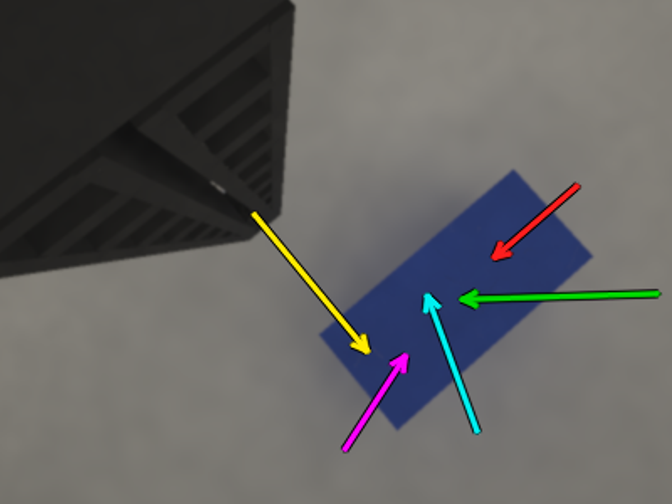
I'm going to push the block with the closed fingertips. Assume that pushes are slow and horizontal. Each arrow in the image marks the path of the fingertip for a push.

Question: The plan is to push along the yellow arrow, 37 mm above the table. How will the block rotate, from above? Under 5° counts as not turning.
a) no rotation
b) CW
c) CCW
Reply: c
